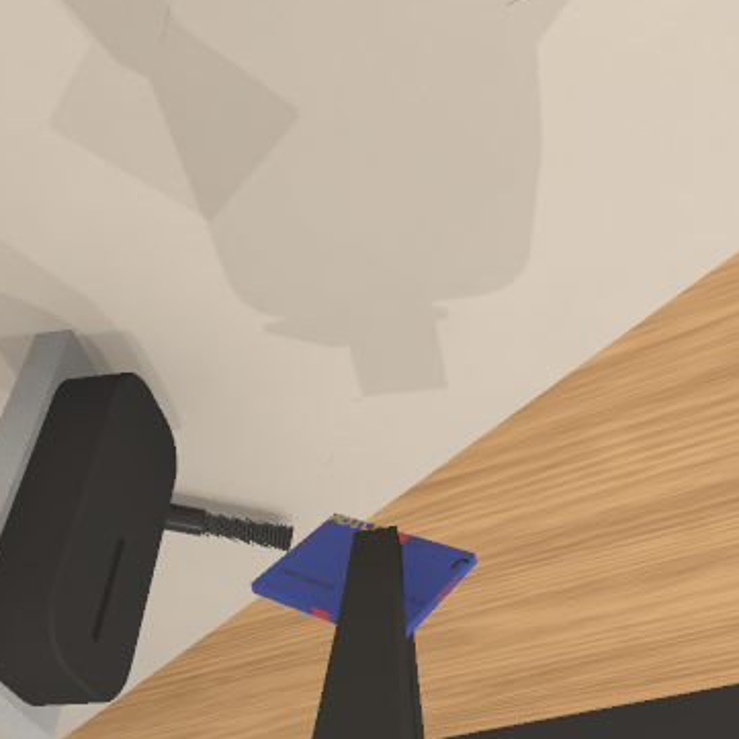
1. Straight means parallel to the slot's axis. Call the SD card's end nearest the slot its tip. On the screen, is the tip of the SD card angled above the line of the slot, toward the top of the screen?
Yes
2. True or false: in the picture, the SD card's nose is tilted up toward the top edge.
True
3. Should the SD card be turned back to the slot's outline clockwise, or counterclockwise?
counterclockwise
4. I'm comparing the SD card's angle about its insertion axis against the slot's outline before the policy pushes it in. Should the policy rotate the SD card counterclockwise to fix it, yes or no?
Yes.
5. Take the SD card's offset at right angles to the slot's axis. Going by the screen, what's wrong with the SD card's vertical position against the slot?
It's high
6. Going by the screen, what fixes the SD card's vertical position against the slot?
Bring it lower
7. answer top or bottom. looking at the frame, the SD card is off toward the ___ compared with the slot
top
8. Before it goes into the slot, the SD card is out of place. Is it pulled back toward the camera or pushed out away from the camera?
Pulled back
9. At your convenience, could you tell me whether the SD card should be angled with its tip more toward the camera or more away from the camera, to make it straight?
Toward
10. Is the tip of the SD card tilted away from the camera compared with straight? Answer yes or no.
yes
